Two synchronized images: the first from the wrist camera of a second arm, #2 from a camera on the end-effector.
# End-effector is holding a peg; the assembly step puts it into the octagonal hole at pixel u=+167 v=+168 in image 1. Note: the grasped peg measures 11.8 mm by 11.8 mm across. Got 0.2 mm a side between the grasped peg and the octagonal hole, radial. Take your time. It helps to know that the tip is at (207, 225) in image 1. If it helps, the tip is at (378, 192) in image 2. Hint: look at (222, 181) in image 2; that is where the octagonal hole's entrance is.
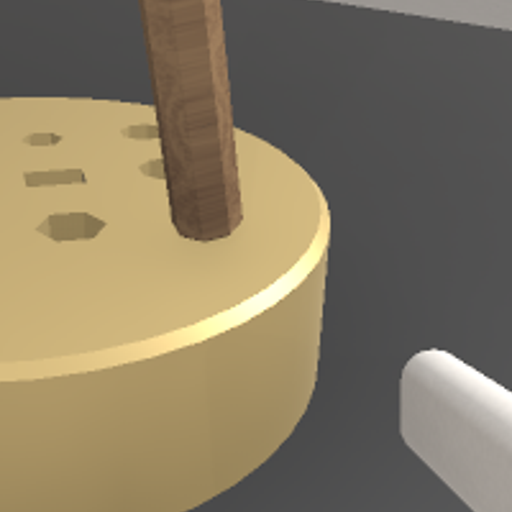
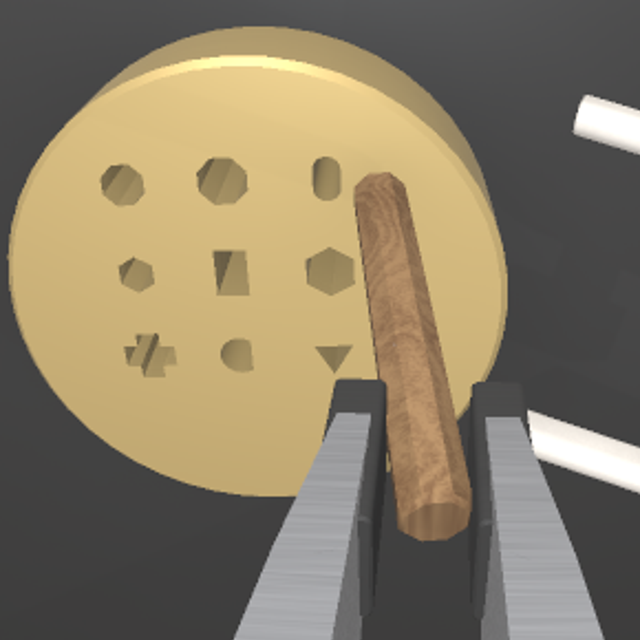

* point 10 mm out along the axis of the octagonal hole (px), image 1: (168, 125)
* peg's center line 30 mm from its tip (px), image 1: (188, 72)
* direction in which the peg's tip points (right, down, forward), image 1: [0.17, 0.86, 0.49]
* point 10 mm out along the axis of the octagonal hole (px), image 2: (215, 198)
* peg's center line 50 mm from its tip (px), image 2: (404, 335)
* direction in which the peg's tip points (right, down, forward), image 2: [-0.08, -0.69, 0.72]
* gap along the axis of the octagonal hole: 3.8 mm
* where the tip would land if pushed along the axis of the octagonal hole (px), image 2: (379, 186)
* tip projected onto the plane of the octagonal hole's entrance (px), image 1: (207, 243)

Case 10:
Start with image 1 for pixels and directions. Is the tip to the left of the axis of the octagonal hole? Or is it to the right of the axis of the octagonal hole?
right

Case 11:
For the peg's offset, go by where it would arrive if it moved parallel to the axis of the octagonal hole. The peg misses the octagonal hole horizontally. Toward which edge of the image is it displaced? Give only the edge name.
right

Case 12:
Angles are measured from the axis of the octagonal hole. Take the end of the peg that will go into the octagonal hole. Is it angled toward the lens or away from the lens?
Away from the lens

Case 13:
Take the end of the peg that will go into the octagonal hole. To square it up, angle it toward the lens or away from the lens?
Toward the lens

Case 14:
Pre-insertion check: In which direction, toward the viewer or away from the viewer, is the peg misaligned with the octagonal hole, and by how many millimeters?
Toward the viewer, 36.6 mm

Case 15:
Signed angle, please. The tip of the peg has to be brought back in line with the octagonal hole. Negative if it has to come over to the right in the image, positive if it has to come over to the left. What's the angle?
8°

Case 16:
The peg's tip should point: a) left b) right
a

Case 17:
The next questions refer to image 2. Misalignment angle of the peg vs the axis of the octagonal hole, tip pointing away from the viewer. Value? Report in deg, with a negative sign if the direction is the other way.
-8
